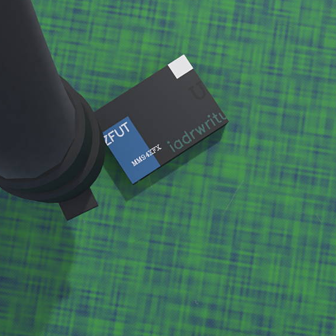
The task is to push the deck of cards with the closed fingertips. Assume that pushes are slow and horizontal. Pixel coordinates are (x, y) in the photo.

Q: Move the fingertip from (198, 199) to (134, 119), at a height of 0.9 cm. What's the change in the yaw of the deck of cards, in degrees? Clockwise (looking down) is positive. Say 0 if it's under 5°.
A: 35

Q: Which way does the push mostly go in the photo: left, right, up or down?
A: up
